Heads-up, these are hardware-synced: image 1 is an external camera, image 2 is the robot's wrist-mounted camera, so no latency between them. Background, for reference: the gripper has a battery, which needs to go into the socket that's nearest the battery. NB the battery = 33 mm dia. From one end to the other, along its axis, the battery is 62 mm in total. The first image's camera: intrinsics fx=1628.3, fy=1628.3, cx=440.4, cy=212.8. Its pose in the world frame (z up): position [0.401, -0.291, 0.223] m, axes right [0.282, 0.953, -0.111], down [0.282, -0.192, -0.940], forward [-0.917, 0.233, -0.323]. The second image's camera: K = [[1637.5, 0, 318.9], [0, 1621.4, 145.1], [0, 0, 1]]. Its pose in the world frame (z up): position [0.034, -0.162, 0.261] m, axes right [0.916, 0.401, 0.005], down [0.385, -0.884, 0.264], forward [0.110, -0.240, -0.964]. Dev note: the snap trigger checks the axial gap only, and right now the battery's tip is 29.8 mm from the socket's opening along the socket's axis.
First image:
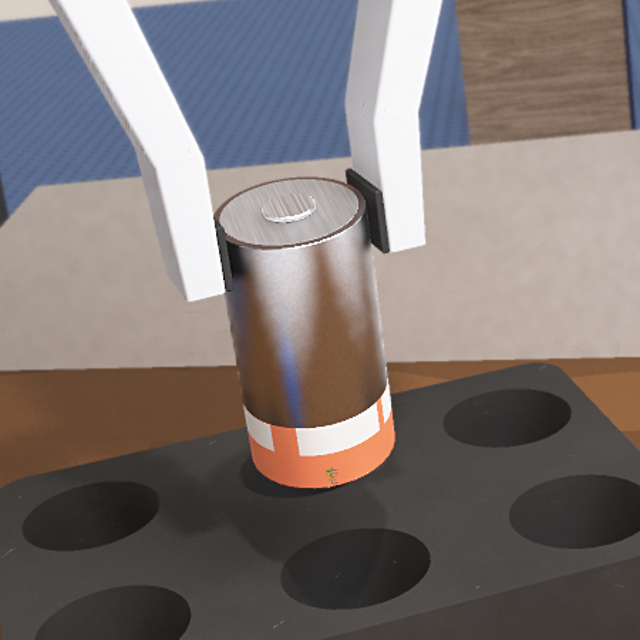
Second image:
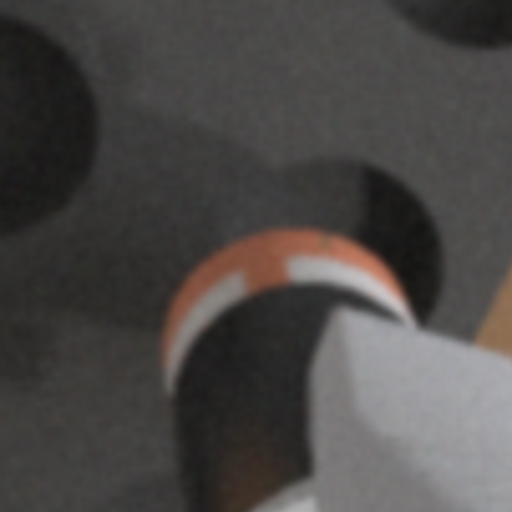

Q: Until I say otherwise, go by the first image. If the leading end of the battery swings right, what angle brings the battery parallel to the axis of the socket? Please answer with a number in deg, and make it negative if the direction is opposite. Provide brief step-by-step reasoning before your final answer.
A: Leading end at [323, 445]
50 mm back along its center line: [295, 255]
If it were straight, that would be at [293, 241]
The difference has a component of 0.6 px right
At about 4.61 px/mm, that's 0.6 / 4.61 = 0.1 mm
Its tail end leans asin(0.1 / 50) = 0° that way
Answer: 0
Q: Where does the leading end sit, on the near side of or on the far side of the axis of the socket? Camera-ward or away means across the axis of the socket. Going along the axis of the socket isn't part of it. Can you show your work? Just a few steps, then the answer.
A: The first image: leading end at [323, 445], socket at [355, 567]
The second image: leading end at [287, 341], socket at [328, 268]
Let g be the gap along the axis, d the offset away from the first image's camera, and s the offset to the right in the first image
s ≈ -3.1 mm
In the first image it looks 28.2 mm out along the axis: 0.86 g + 0.51 d = 28.2
In the second image it looks -5.9 mm across the axis (right is positive): -0.83 d + 0.56 s = -5.9
Solving: g = 29.8 mm, d = 5.0 mm
Answer: Far side
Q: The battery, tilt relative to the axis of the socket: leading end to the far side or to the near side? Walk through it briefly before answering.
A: Leading end at [323, 445]
50 mm back along its center line: [295, 255]
If it were straight, that would be at [293, 241]
The difference has a component of 11.6 px to the near side
At about 1.52 px/mm, that's 11.6 / 1.52 = 7.6 mm
Its tail end leans asin(7.6 / 50) = 9° that way, so its leading end points to the far side
Answer: Far side
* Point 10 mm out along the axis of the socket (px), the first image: [349, 529]
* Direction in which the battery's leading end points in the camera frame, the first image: [0.09, 0.88, 0.46]
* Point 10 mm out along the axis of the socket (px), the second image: [329, 290]
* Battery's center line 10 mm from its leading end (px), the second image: [296, 376]
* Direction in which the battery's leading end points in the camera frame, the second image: [-0.13, -0.34, 0.93]
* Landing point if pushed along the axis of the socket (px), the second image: [289, 267]
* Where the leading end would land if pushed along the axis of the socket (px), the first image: [340, 558]
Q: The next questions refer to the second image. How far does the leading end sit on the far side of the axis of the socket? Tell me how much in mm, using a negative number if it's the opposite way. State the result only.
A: -0.1
